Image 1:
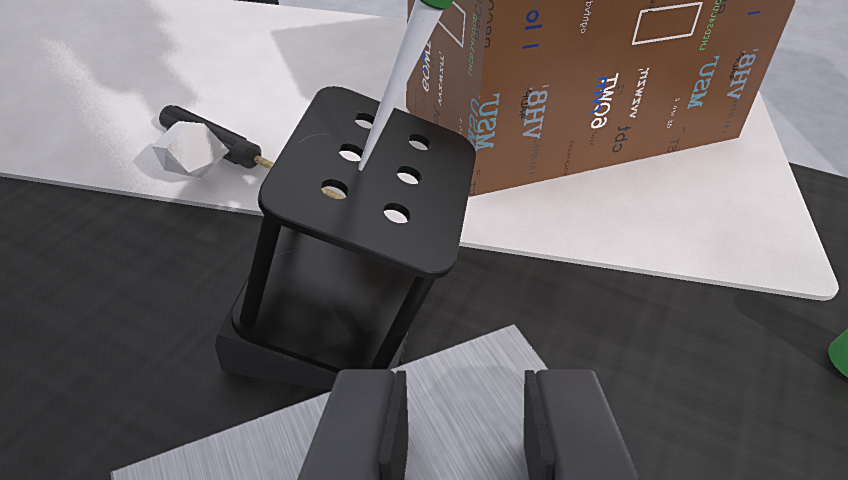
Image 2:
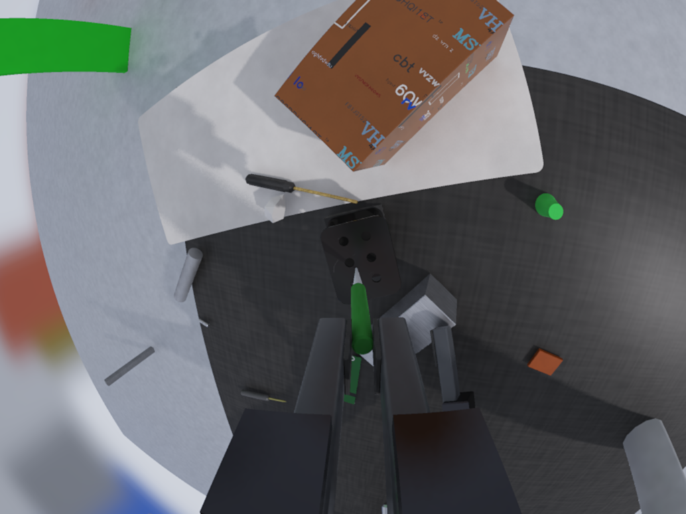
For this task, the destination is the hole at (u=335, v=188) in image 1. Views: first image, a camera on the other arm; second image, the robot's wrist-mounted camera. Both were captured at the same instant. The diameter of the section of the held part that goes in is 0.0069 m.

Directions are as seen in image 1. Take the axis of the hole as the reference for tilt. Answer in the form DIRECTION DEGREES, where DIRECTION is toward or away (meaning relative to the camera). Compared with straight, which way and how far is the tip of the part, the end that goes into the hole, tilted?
toward 2

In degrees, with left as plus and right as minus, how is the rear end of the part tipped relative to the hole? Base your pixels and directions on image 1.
-3°

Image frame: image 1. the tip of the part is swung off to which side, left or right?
left

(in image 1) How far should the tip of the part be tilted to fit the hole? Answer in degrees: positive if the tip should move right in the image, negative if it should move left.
+3°

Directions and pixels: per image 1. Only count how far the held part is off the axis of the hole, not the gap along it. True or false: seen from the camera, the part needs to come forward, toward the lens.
True

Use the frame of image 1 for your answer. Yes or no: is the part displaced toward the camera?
No

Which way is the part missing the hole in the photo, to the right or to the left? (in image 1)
It's missing it to the right.

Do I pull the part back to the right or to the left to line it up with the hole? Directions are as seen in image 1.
left

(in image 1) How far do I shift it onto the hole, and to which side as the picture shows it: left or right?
4.7 mm to the left
